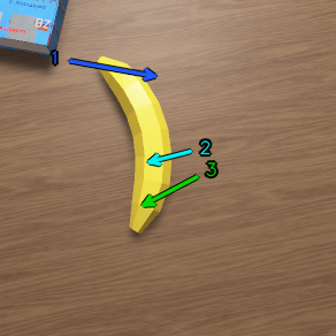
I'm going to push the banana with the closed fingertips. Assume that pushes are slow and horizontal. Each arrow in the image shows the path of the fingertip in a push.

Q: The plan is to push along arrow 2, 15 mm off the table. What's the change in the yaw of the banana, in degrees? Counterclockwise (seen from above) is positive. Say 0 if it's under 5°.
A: -20
